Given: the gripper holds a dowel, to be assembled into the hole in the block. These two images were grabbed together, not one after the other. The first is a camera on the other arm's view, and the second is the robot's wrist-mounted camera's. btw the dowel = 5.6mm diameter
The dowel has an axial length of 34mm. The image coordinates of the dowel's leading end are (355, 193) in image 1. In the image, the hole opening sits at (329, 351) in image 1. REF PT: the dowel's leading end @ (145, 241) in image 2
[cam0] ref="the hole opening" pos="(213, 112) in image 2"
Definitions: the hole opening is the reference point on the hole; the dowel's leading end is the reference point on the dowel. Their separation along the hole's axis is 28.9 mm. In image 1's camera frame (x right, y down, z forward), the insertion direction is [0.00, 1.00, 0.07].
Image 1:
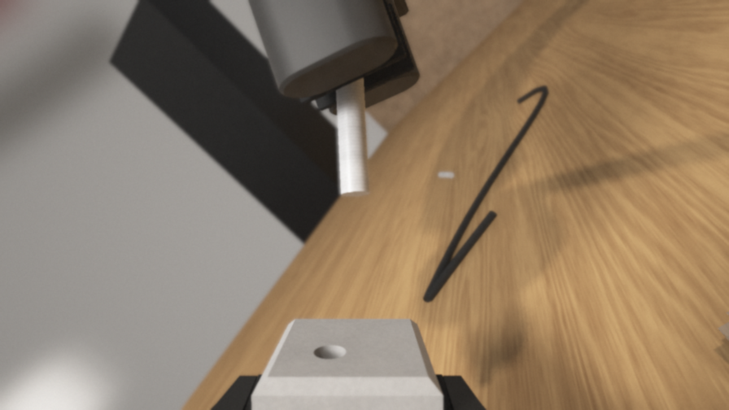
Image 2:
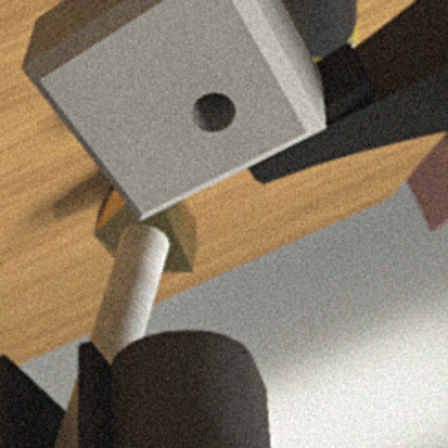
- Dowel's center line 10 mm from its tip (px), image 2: (124, 308)
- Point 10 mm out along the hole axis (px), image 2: (211, 155)
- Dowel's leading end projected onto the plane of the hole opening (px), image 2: (160, 106)
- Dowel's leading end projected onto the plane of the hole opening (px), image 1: (355, 339)

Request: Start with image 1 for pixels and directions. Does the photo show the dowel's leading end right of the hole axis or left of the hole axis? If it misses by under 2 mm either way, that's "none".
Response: Right

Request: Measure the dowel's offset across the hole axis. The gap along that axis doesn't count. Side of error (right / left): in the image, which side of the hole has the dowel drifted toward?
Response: Right

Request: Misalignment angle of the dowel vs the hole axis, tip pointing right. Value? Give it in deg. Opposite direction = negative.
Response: +2.5

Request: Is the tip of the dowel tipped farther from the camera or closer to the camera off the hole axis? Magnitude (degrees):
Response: 13.0° closer

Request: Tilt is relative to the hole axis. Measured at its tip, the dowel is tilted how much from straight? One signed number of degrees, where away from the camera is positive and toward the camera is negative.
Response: -13.0°

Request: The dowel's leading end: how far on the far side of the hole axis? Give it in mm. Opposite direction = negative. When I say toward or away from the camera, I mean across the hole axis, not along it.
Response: +5

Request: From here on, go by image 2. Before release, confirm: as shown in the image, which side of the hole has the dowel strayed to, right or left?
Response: Left

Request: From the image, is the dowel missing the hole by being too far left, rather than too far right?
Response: Yes

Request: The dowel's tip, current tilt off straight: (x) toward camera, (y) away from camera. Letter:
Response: x
